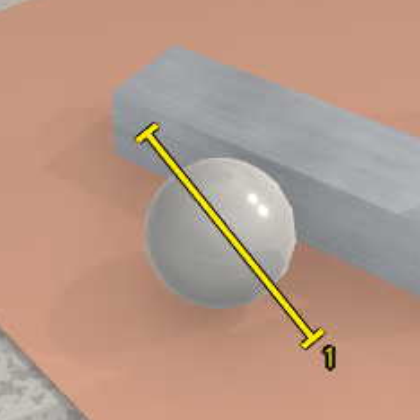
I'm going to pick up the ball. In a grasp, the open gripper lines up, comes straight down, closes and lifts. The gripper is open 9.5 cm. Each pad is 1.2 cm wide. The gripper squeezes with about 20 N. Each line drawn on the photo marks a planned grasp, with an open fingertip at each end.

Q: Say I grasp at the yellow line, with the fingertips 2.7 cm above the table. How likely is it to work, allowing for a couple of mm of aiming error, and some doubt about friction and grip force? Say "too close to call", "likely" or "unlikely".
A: likely
